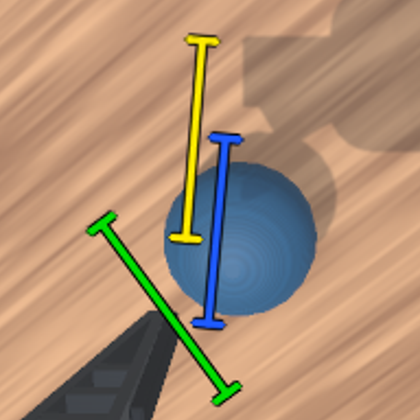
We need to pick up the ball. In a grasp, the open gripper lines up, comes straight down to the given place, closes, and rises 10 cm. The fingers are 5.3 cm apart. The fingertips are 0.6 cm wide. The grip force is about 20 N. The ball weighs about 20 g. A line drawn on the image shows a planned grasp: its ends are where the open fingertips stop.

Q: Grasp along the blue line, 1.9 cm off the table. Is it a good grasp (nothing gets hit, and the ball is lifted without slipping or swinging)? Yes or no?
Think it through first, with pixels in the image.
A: Open fingertips: (208, 323) and (225, 138)
Way in: clear.
The fingers overlap it by 2.1 cm from their tips.
Width at the pads: 3.9 cm
Once gripped, the pads press on it about 20° from head-on.
Weight: about 20 g
Center of mass: (240, 238), 0.7 cm horizontally from the middle of where it's gripped
The pads can hold that.
Answer: Yes
